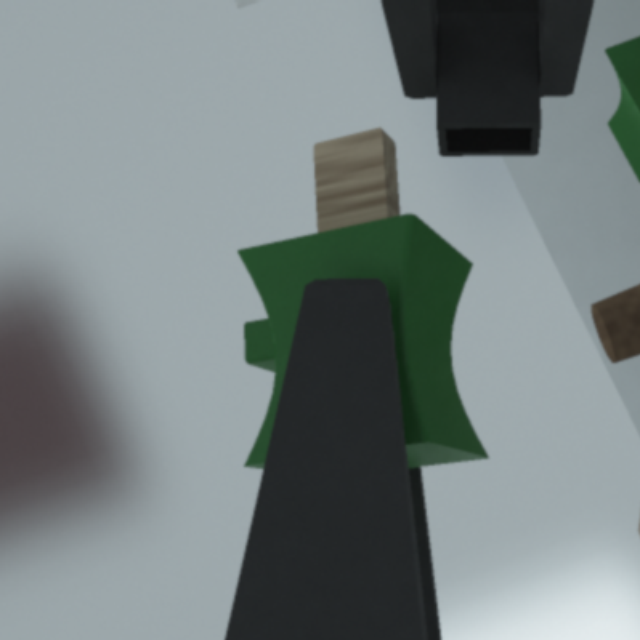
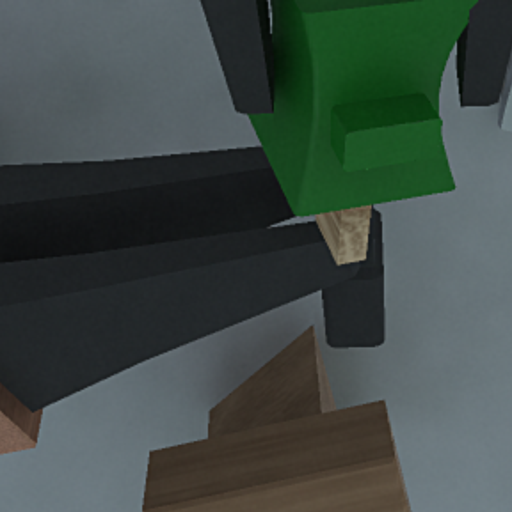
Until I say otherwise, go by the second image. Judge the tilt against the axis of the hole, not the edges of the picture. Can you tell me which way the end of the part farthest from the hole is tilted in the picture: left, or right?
Right
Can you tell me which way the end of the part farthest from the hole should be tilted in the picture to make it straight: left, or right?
Left
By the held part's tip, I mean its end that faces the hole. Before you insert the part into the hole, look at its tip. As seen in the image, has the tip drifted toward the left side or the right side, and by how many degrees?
The left side, 6 degrees
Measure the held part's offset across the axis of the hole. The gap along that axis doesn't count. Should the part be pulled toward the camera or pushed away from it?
pushed
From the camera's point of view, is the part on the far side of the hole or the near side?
The near side
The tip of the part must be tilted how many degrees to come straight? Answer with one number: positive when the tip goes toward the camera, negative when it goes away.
-4°
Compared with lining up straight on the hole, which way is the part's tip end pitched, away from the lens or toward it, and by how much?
Toward the lens, 4°
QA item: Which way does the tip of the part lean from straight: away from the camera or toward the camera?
The tip leans 4° toward the camera.
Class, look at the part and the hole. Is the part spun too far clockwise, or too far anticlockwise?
anticlockwise
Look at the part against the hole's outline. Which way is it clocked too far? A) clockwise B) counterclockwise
B
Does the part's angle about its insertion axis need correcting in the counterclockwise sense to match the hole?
No.
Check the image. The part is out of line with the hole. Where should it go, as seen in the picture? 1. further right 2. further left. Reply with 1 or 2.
1
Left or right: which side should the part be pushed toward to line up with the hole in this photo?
right
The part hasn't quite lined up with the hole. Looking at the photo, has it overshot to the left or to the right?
It has overshot to the left.
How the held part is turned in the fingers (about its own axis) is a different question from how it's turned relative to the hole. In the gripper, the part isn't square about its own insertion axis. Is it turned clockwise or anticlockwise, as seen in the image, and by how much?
anticlockwise, 19°
